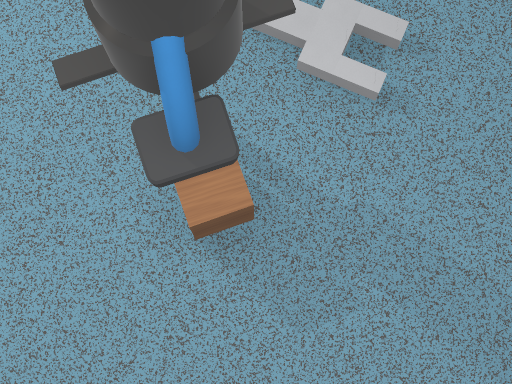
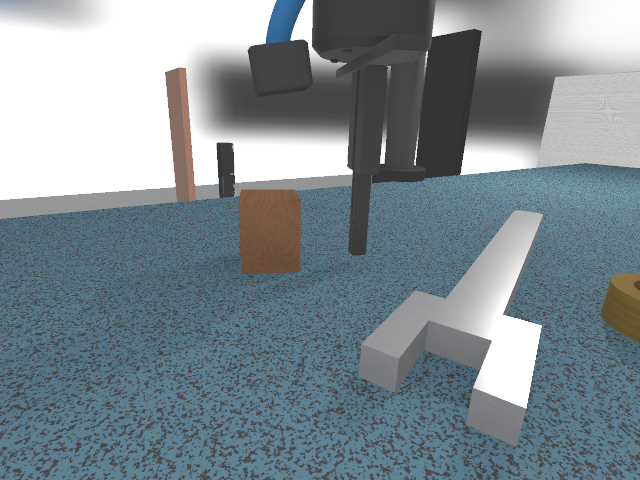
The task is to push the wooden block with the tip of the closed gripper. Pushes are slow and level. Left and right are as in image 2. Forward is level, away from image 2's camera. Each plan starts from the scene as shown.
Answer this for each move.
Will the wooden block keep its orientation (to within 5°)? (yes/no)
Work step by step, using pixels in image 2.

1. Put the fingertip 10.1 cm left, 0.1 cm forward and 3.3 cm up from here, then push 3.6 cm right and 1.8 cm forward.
Center of mass: [269, 229]
Path: [203, 199] to [263, 196]
Looking along the push, its line passes 2.2 cm left of the center of mass.
Pushing on the left turns it clockwise.
Answer: no

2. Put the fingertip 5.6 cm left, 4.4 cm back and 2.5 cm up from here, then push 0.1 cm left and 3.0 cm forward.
Center of mass: [269, 229]
Path: [263, 235] to [267, 220]
The line of the push goes through the center of mass.
That leaves almost no lever to turn it.
Answer: yes

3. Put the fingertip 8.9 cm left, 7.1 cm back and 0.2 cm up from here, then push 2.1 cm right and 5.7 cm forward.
Center of mass: [269, 229]
Path: [188, 295] to [253, 255]
Looking along the push, its line passes 0.5 cm left of the center of mass.
Pushing on the left turns it clockwise.
Answer: no

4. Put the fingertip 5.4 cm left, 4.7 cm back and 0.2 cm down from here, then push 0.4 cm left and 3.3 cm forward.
Center of mass: [269, 229]
Path: [267, 283] to [268, 261]
The line of the push goes through the center of mass.
That leaves almost no lever to turn it.
Answer: yes

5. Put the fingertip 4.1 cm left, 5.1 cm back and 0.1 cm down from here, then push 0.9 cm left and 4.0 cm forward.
Center of mass: [269, 229]
Path: [289, 285] to [280, 258]
Looking along the push, its line passes 0.6 cm right of the center of mass.
Pushing on the right turns it counterclockwise.
Answer: no

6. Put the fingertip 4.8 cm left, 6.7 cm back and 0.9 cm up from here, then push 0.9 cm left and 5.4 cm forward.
Center of mass: [269, 229]
Path: [273, 281] to [270, 245]
The line of the push goes through the center of mass.
That leaves almost no lever to turn it.
Answer: yes
